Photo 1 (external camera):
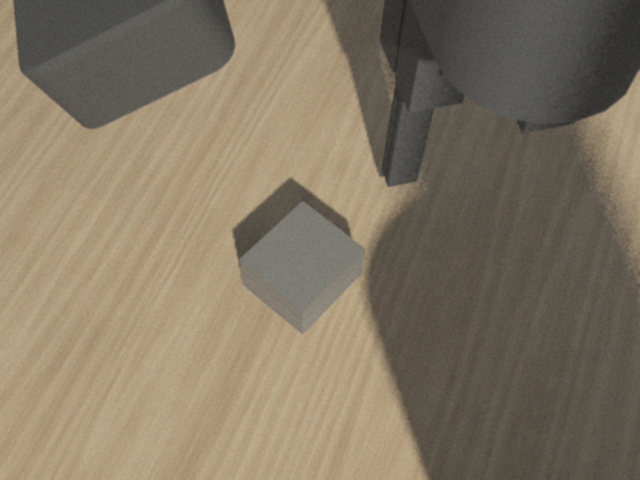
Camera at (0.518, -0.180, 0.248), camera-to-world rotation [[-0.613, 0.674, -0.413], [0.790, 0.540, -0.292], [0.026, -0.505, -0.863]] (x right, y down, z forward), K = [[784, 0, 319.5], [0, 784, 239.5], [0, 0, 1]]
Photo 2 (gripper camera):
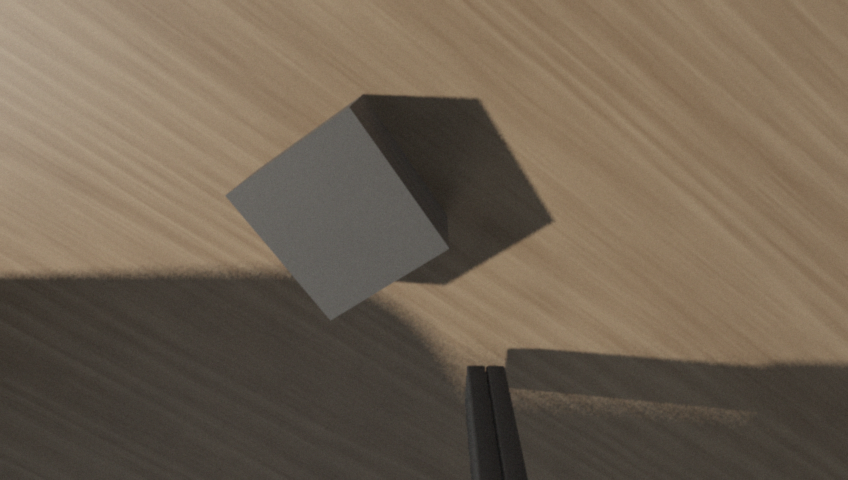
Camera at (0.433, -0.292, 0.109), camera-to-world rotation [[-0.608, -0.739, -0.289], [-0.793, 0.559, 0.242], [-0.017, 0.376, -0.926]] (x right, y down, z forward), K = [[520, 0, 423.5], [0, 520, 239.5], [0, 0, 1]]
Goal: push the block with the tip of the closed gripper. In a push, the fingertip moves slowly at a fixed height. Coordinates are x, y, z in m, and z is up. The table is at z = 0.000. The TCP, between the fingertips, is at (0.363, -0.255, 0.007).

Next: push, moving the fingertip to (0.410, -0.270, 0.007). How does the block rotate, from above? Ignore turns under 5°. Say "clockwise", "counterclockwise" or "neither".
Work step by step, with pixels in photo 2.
The push goes from (484, 383) to (415, 196).
In photo 2, it goes mostly up.
The center of mass is at (346, 206).
The push's line passes right of the center of mass.
Pushing up, right of the center of mass, turns it counterclockwise.
Answer: counterclockwise
